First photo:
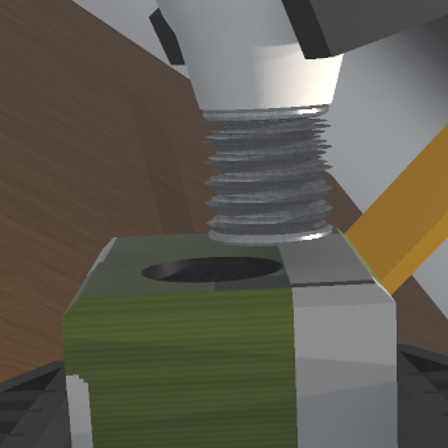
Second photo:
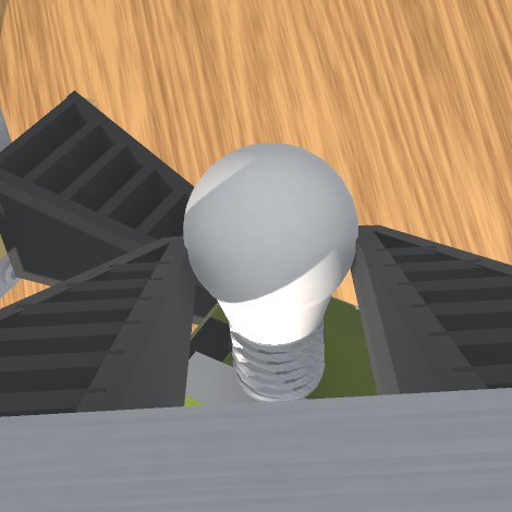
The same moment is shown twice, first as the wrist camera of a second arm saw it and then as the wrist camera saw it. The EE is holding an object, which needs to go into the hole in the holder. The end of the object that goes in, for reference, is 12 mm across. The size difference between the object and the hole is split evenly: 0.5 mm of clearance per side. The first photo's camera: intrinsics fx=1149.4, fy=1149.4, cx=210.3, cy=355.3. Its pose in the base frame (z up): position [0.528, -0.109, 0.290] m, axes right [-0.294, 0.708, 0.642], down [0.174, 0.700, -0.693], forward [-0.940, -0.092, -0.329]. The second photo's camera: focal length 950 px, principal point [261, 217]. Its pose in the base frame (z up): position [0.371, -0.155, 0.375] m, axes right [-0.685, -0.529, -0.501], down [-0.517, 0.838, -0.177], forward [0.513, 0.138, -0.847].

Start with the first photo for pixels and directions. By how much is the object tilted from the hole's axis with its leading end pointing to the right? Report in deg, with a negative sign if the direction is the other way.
0.0

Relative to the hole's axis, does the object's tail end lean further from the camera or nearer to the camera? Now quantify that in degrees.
0.0°

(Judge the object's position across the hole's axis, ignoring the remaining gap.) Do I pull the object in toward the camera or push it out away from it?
Pull it in toward the camera, 3.8 mm.
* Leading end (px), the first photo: [270, 236]
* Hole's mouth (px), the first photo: [212, 268]
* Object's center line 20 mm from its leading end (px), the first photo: [262, 14]
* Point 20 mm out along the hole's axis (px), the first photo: [200, 41]
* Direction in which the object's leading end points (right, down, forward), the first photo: [0.05, 0.97, 0.25]
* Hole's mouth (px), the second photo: [275, 341]
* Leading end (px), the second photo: [279, 369]
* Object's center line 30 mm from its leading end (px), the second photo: [268, 195]
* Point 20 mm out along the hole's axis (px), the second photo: [269, 234]
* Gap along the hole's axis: 2.1 mm
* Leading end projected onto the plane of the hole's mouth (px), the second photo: [279, 380]
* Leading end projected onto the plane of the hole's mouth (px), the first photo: [271, 259]
